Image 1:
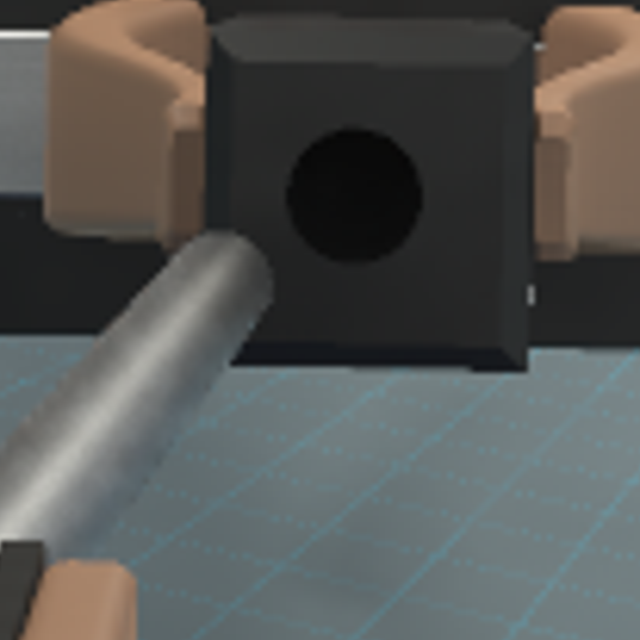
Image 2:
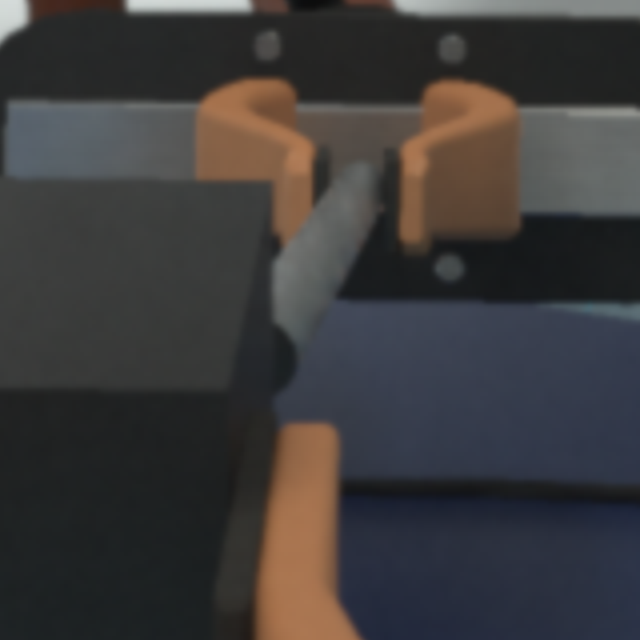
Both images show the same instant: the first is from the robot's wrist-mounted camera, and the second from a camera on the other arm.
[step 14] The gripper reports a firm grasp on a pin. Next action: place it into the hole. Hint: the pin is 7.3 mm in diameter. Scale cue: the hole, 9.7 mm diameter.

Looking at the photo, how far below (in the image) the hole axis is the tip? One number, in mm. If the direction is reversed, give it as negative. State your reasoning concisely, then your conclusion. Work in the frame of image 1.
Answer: Tip at x=221, y=282, hole at x=354, y=196
Gap along the axis ≈ 2.8 mm
Pushed straight in, it lands at x=224, y=276
Its miss has a component of 80.5 px toward the bottom of the picture
Scale that way ≈ 14.06 px/mm
Offset = 80.5 / 14.06 = 5.7 mm
Answer: 5.7
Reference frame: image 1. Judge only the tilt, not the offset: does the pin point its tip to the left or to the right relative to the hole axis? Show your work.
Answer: Tip at x=221, y=282
30 mm back along its center line: x=112, y=419
If it were straight, that would be at x=180, y=365
The difference has a component of 68.5 px to the left
At about 17.85 px/mm, that's 68.5 / 17.85 = 3.8 mm
Its back end leans asin(3.8 / 30) = 7° that way, so its tip points to the right
Answer: right
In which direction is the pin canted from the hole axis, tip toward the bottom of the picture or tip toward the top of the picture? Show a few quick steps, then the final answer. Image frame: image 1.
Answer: Tip at x=221, y=282
30 mm back along its center line: x=112, y=419
If it were straight, that would be at x=180, y=365
The difference has a component of 55.6 px toward the bottom of the picture
At about 18.02 px/mm, that's 55.6 / 18.02 = 3.1 mm
Its back end leans asin(3.1 / 30) = 6° that way, so its tip points toward the top of the picture
Answer: up
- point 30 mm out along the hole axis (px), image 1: x=347, y=255
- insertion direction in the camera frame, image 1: [0.01, 0.03, 1.00]
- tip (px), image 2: x=256, y=358
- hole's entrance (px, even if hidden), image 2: x=143, y=304
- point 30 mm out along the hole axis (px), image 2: x=190, y=190
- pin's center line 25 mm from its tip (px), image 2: x=305, y=278
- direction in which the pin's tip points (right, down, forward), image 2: [-0.13, 0.08, -0.99]
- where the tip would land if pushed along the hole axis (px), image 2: x=253, y=372
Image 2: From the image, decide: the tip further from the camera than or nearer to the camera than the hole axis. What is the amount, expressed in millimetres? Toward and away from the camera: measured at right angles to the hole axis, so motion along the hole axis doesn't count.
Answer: 3.2 mm further
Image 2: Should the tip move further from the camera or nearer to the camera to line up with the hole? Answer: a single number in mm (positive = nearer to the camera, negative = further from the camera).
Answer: 3.2
